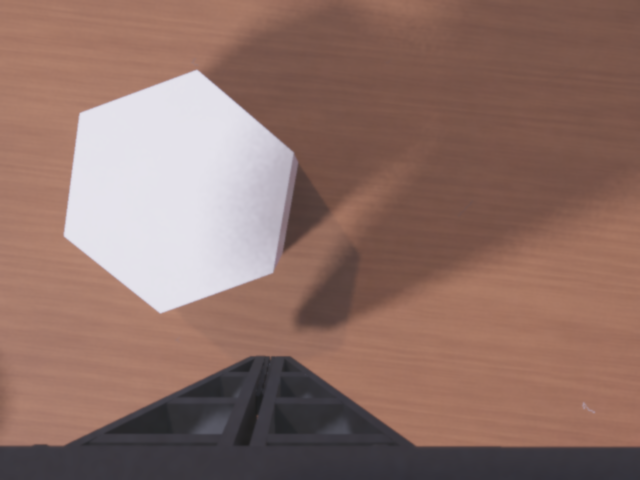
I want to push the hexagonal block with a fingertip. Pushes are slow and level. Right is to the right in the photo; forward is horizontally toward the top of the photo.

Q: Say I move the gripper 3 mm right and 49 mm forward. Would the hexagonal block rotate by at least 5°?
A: Yes.

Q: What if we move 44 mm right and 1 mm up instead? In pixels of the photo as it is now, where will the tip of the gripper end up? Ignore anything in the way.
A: (454, 364)
